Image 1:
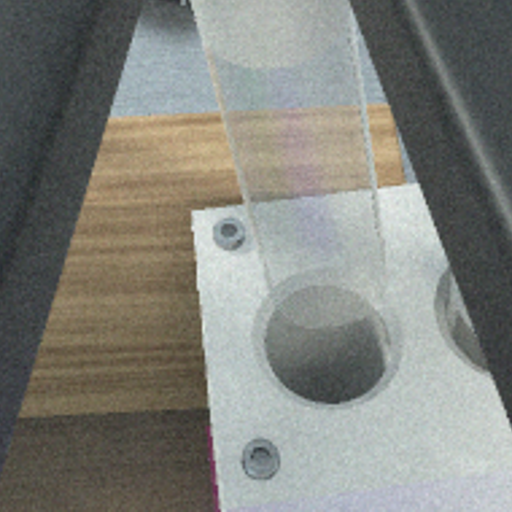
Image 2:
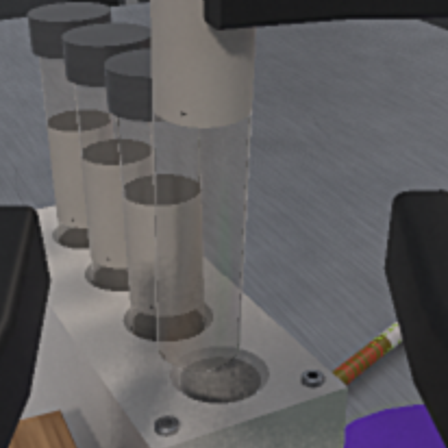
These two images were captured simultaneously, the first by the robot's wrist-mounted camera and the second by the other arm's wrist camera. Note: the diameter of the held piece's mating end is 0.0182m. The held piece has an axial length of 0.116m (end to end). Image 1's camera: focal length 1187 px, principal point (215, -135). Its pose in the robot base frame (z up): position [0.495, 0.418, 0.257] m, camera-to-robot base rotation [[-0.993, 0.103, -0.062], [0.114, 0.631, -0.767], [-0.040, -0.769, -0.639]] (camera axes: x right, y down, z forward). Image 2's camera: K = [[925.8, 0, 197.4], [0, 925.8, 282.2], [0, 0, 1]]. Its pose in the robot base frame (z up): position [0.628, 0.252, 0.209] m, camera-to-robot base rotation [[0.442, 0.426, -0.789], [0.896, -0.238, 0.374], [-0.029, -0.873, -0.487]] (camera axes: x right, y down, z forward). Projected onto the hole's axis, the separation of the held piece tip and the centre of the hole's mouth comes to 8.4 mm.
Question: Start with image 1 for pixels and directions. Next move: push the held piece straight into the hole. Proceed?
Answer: Not yet. Tilt the held piece's back end 7 deg to the right, pivoting on its tip. Move the held piece 5 mm nearer to the camera. Then push it straight in.
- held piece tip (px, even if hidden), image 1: (326, 275)
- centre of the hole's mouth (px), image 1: (327, 335)
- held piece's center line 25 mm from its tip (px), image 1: (306, 173)
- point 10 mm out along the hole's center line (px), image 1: (328, 299)
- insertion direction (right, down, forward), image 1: [0.04, 0.77, 0.64]
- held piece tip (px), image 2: (198, 346)
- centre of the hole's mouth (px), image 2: (219, 373)
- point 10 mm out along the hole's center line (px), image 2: (218, 335)
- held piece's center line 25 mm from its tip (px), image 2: (199, 252)
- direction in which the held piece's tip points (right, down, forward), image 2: [-0.01, 0.81, 0.59]
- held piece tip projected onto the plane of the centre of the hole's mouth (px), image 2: (199, 378)
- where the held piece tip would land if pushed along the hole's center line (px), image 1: (325, 305)
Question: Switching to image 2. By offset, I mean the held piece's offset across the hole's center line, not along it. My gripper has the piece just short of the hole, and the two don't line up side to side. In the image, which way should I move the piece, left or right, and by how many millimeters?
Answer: Right, 5 mm
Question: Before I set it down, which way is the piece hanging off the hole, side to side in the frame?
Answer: Left
